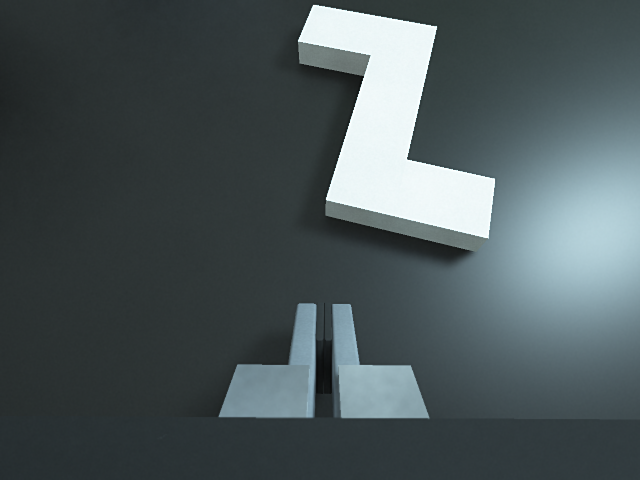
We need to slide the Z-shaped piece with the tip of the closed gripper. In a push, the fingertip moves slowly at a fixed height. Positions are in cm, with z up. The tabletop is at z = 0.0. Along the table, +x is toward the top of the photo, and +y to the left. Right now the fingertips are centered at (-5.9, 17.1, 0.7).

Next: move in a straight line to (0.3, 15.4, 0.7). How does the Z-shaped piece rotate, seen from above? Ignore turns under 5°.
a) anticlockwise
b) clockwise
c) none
c

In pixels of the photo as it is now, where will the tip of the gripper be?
(367, 173)

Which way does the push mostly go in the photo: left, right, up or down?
up

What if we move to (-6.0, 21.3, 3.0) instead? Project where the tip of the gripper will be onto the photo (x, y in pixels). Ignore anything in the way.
(181, 314)
